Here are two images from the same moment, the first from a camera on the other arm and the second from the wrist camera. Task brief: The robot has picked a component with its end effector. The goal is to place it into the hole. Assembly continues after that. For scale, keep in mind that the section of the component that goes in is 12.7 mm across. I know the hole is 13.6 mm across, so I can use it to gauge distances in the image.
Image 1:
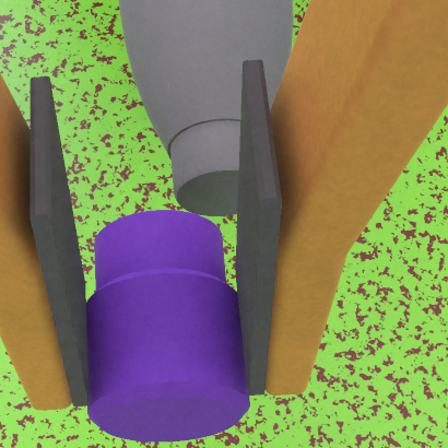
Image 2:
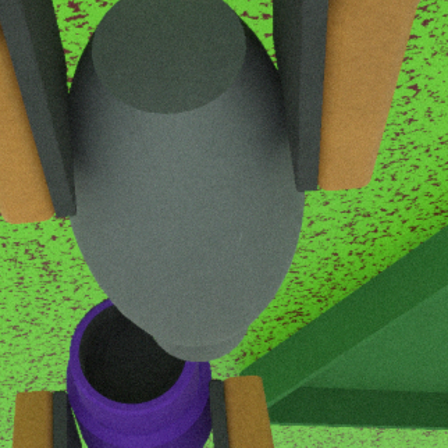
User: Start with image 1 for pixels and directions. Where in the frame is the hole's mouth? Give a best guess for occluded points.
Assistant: (157, 239)

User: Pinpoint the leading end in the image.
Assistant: (222, 194)

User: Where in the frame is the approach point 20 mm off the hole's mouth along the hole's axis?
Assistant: (149, 105)

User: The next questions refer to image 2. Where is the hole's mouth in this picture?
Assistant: (132, 351)

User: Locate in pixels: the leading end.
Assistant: (198, 314)

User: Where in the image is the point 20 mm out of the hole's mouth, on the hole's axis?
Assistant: (118, 290)

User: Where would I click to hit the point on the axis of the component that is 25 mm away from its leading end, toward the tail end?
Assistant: (188, 227)

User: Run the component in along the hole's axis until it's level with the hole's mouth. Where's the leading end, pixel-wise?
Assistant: (200, 334)

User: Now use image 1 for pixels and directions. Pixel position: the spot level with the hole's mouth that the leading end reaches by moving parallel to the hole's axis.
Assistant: (227, 240)

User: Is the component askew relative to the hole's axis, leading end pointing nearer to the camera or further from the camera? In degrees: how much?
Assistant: 0°

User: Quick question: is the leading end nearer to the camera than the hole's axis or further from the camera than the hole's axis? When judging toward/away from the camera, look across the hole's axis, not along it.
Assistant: further

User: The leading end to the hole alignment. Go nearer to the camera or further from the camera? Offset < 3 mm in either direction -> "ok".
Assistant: ok

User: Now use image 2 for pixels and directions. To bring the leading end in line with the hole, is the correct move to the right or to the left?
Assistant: left

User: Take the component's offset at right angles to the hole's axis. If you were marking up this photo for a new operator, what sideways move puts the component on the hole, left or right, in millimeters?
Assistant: Left, 9 mm
